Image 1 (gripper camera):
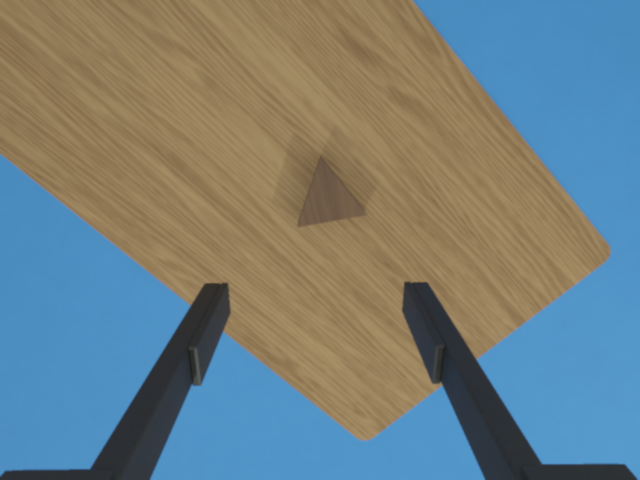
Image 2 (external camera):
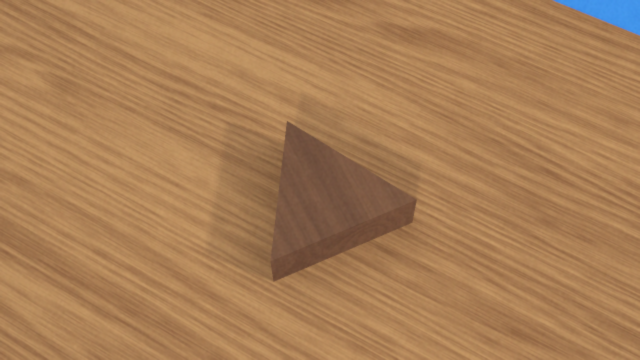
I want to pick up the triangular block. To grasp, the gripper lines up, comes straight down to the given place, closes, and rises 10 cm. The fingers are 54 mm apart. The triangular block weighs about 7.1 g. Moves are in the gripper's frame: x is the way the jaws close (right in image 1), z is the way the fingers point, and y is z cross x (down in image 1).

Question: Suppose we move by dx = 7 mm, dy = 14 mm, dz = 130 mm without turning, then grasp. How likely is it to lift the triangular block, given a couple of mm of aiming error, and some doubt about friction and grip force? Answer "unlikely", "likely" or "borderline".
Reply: borderline

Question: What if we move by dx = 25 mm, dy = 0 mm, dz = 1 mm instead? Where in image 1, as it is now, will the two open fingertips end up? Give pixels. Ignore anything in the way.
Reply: [310, 295] and [482, 294]

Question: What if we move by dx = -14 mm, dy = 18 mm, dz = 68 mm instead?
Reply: [232, 265] and [342, 264]

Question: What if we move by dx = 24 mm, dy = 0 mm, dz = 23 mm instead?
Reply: [308, 267] and [454, 267]

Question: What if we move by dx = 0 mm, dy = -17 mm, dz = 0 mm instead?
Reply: [225, 245] and [406, 244]
